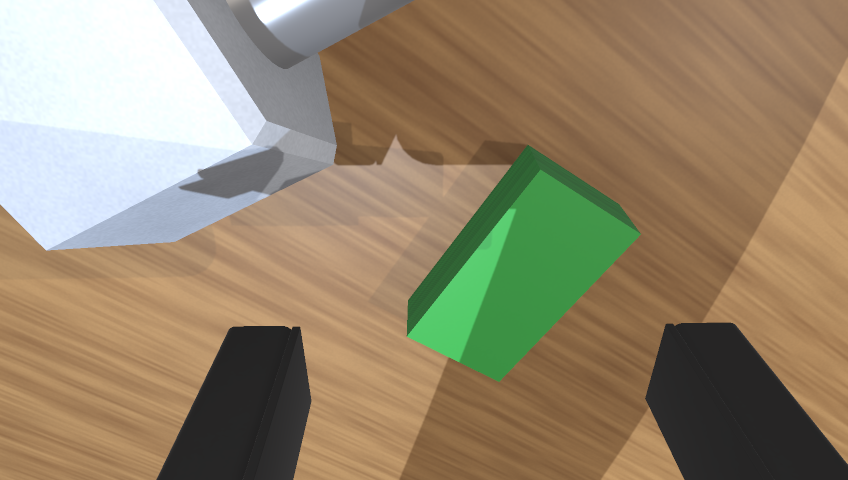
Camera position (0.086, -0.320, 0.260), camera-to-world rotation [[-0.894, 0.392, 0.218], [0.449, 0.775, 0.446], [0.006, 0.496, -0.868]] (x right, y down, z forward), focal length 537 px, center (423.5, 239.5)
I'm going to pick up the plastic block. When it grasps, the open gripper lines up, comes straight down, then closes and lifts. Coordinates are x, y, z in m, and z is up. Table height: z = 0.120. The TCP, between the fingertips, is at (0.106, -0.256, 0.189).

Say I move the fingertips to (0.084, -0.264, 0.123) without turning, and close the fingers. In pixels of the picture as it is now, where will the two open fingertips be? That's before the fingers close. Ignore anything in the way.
(404, 144) and (633, 143)

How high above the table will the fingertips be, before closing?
0.003 m

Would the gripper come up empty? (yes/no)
yes

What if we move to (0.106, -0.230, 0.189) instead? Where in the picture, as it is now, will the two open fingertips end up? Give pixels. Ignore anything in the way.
(378, 452) and (688, 450)

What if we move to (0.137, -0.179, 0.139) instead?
(383, 448) and (566, 447)

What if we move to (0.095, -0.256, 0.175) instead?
(369, 294) and (684, 292)
